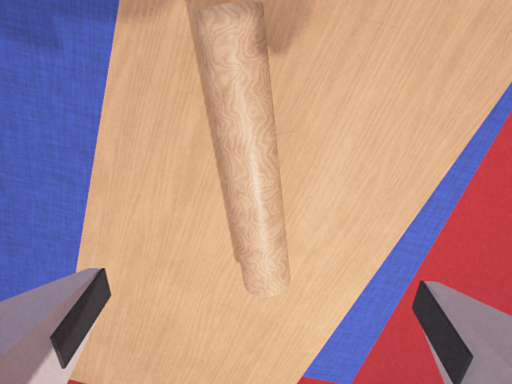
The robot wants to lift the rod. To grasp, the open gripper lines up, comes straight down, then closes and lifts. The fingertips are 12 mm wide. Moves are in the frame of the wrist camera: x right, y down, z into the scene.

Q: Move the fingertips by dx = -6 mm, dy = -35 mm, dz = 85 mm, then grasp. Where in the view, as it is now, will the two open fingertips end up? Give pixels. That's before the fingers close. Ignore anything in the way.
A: (166, 183) and (333, 189)

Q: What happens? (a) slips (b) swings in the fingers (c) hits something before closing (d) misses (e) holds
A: d
